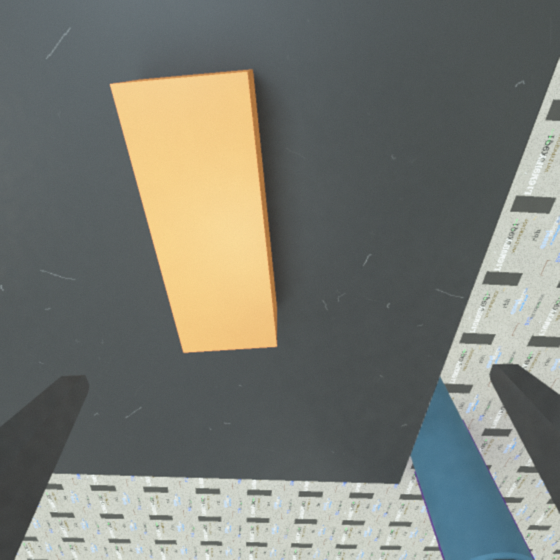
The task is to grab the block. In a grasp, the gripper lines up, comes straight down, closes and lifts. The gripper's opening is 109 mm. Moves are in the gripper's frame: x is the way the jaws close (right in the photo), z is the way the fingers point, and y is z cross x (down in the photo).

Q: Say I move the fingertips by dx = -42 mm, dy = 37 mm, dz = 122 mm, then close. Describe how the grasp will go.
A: It's held firmly, and lifts cleanly.

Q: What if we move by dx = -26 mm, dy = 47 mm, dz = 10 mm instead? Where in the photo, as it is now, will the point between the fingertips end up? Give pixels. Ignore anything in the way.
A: [217, 454]
